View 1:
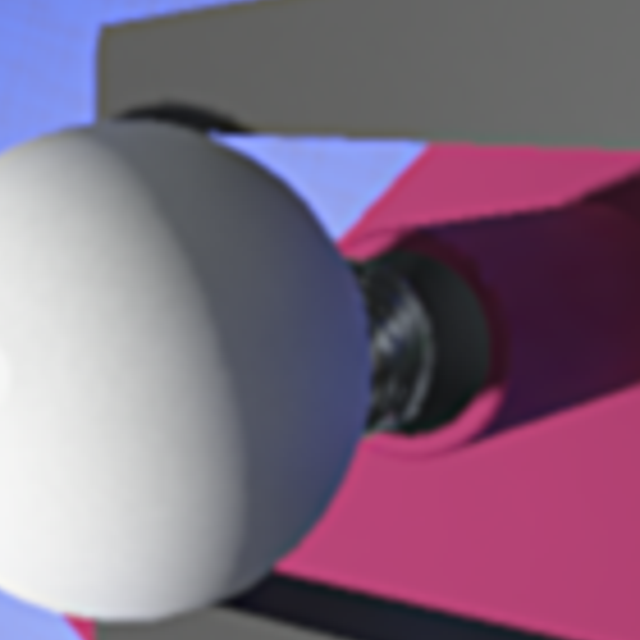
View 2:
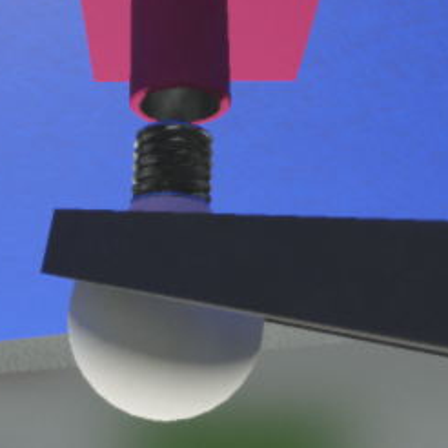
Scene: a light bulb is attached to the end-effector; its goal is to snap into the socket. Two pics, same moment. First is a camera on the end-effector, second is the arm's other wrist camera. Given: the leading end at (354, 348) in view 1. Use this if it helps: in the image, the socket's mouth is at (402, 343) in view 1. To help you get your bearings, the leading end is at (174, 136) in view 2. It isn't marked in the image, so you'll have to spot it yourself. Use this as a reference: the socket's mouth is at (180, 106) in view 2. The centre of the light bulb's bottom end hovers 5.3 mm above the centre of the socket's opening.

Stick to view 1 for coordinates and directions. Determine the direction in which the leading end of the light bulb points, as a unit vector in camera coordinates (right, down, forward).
[0.53, 0.07, 0.84]
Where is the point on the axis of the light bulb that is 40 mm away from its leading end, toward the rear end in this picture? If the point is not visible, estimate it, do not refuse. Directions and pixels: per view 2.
(163, 368)
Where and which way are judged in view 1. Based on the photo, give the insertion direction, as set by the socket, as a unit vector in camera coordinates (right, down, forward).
[0.53, 0.00, 0.85]
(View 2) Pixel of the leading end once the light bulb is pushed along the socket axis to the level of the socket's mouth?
(173, 108)
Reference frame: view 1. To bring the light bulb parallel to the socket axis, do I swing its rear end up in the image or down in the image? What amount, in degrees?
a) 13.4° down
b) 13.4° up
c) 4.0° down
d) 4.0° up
c
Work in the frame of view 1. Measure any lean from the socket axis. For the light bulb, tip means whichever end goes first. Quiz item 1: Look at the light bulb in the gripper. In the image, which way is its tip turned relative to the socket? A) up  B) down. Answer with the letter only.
B
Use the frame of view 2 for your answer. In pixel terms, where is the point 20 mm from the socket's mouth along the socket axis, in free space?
(181, 215)
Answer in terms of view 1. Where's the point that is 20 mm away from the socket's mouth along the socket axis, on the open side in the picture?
(276, 374)
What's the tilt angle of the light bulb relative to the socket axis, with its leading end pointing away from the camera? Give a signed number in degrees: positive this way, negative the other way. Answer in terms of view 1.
1.2
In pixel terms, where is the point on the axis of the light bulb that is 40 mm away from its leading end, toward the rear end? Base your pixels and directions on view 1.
(52, 371)
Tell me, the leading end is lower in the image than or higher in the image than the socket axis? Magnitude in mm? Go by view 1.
higher, 0.5 mm
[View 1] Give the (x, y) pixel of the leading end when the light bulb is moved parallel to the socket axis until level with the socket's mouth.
(385, 341)
